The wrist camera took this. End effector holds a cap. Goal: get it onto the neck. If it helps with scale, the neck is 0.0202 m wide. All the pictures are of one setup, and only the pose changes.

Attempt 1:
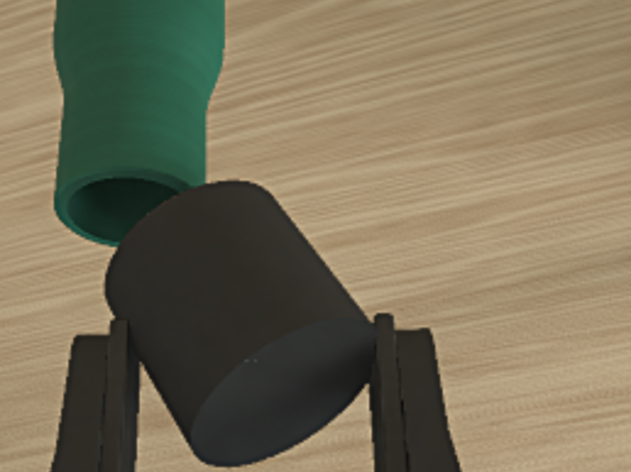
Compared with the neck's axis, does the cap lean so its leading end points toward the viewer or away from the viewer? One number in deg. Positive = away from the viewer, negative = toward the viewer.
13
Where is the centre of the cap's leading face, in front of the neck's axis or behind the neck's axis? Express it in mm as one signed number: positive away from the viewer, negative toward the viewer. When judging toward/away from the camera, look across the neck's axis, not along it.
-3.7
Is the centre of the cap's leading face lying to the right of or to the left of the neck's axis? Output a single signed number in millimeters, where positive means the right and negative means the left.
8.5
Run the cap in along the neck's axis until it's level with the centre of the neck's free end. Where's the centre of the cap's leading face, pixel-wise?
(195, 199)

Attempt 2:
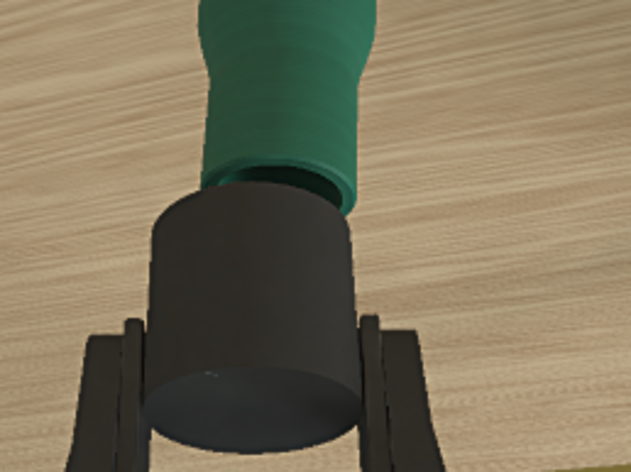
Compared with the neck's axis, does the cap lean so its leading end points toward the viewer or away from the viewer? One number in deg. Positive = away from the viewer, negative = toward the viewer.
5
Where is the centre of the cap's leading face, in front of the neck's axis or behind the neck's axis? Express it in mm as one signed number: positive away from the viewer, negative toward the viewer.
0.0
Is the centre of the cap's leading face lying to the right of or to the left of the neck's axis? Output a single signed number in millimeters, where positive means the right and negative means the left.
-3.1
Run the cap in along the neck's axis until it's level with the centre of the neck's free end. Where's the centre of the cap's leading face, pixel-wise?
(253, 198)

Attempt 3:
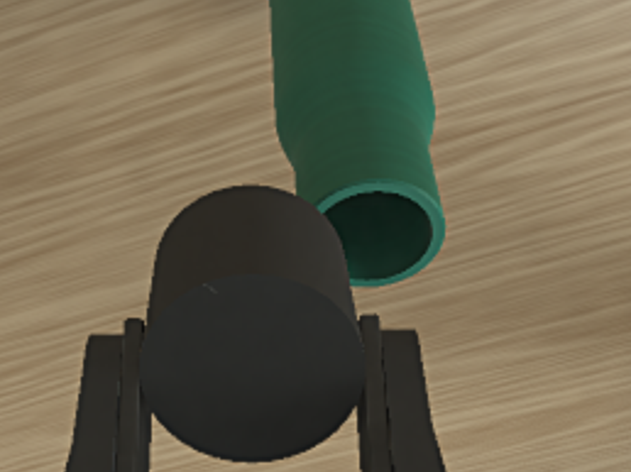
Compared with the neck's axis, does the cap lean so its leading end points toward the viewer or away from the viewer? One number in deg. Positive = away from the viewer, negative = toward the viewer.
15
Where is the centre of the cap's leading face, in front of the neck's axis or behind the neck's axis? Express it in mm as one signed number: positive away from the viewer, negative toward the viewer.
-3.3
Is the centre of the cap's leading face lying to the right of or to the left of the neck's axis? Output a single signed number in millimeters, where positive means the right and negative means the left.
-16.6
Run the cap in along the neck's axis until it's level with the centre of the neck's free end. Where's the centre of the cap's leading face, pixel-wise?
(249, 229)

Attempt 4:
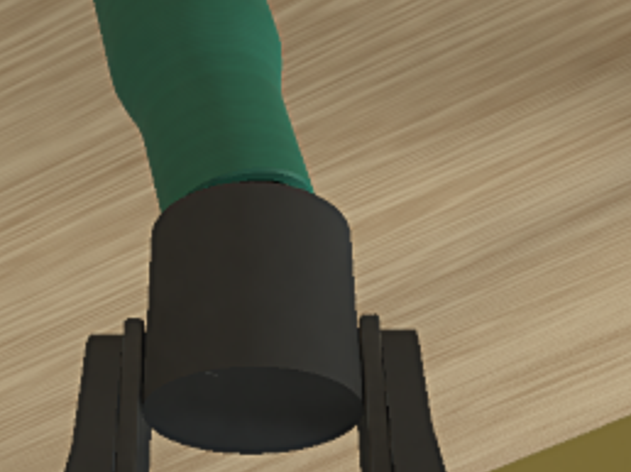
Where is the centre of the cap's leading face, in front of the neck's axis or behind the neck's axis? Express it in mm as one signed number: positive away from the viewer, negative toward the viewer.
-2.7
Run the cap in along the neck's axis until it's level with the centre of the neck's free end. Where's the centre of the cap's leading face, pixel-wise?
(241, 207)

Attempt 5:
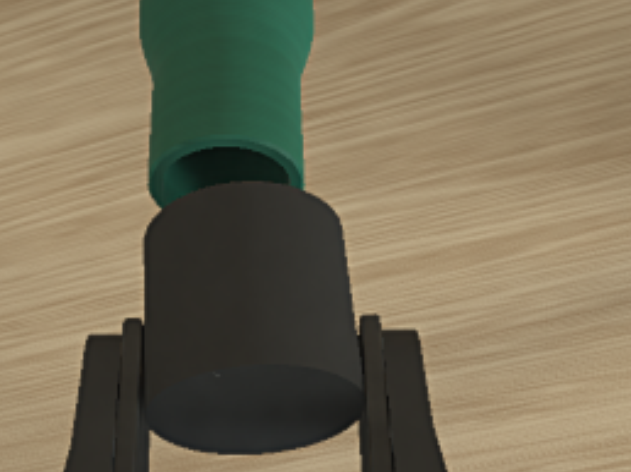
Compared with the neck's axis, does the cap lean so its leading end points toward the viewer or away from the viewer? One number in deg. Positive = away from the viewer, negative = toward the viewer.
-1
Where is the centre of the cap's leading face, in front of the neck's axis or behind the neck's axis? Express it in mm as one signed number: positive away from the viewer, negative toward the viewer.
1.7
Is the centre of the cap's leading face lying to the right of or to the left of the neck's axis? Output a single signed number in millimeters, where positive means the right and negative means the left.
2.1
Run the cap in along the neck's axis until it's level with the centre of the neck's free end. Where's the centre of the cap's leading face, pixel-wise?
(242, 195)

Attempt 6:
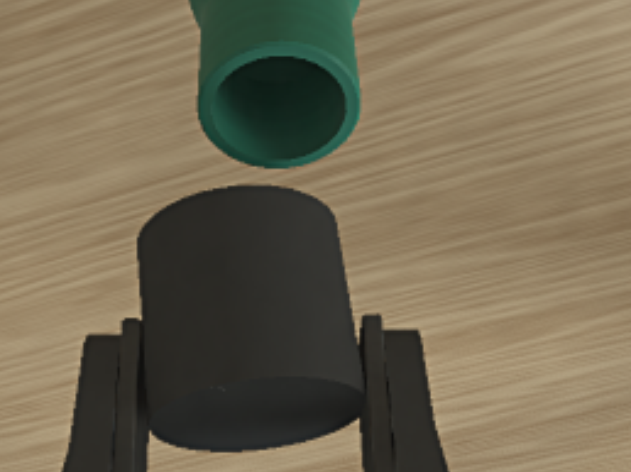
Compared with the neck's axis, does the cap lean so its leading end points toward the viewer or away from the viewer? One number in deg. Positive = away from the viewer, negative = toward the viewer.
-14
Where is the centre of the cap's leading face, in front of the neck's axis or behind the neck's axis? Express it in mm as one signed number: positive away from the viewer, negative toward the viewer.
11.6
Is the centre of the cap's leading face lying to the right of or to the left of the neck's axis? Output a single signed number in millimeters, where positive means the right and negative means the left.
-5.4
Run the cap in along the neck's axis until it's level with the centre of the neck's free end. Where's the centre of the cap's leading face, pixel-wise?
(237, 180)

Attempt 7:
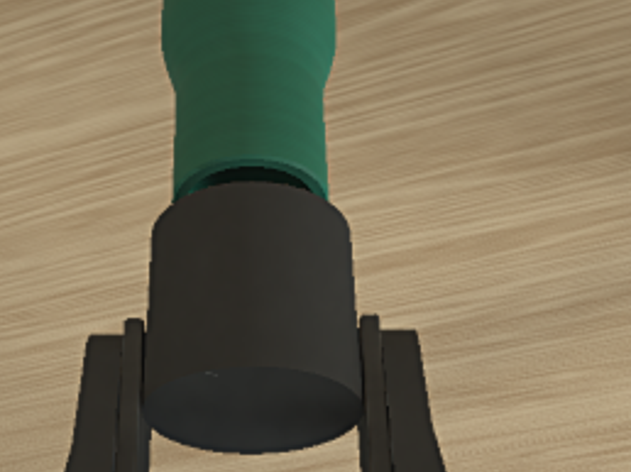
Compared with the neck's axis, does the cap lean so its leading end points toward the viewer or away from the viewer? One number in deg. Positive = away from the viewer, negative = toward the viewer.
0
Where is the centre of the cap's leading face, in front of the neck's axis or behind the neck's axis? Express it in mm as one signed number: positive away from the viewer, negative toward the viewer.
0.0
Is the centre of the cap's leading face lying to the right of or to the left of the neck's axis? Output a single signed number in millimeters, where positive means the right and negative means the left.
0.0
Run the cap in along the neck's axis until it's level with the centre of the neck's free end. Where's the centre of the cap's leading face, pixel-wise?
(250, 205)

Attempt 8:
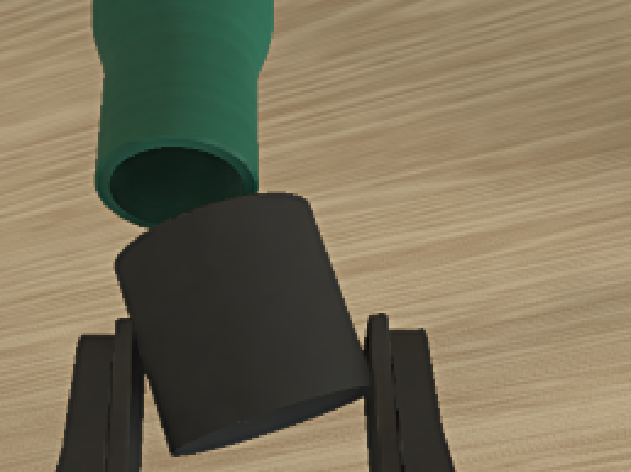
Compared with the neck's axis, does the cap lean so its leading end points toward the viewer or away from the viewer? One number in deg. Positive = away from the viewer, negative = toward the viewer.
-16
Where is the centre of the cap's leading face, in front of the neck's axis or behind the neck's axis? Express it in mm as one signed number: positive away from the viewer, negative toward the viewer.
2.4
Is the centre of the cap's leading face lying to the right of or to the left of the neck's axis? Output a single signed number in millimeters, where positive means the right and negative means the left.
4.4
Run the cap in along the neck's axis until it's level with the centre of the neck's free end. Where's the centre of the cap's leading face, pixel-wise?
(212, 201)
